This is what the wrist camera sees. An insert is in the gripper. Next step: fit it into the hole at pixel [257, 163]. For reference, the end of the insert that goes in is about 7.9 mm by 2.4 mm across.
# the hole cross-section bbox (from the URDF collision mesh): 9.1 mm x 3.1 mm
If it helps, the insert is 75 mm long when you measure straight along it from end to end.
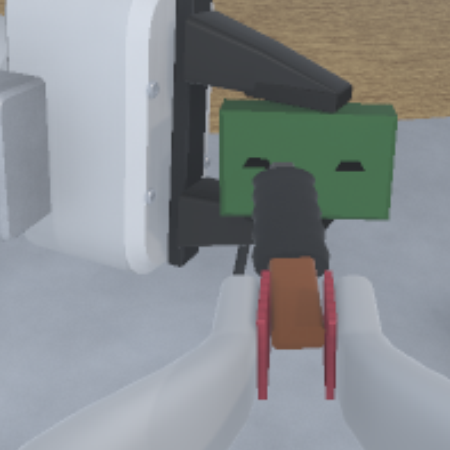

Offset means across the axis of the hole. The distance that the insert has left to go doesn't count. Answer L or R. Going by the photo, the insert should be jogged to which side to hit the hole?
L
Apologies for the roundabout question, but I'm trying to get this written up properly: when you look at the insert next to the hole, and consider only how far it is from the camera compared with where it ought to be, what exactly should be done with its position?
Move it farther from the camera
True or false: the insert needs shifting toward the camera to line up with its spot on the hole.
False
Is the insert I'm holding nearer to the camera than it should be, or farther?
It's nearer than it should be.
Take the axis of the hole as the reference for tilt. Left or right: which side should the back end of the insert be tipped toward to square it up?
Left
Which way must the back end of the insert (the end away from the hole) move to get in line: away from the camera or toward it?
Toward it
